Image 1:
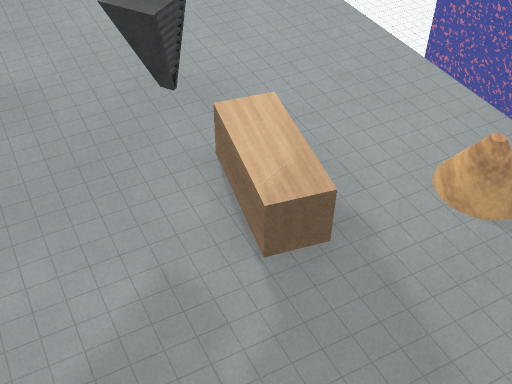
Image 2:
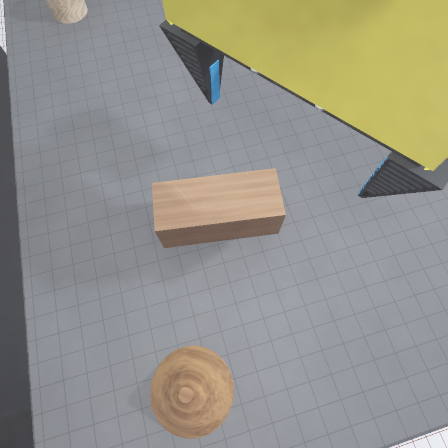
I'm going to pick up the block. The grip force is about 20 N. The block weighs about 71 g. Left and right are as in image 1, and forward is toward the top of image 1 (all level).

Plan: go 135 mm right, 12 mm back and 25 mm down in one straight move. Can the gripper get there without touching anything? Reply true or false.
true
